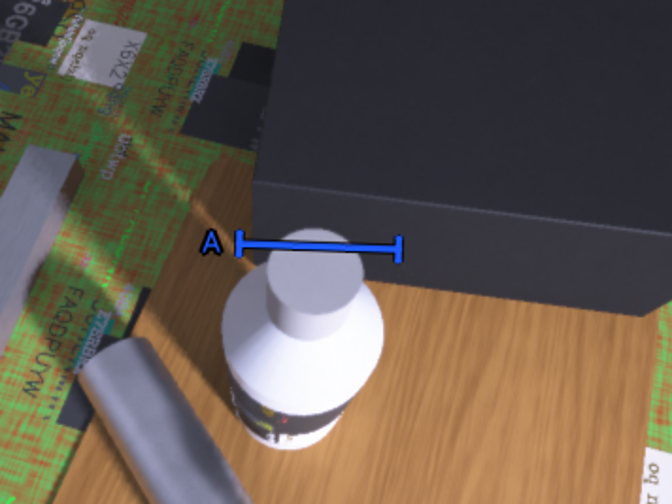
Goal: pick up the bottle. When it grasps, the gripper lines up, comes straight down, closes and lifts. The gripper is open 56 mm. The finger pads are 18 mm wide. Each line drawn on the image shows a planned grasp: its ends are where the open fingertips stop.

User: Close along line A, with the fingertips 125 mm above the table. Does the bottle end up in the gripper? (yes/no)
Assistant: no
